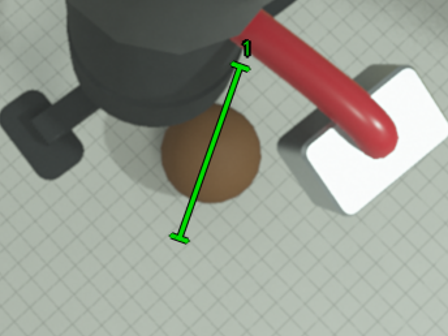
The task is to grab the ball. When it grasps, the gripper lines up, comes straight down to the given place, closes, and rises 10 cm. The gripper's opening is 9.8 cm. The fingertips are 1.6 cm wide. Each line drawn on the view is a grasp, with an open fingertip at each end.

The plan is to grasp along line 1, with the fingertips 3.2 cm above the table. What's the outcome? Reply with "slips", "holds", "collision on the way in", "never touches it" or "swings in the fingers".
holds
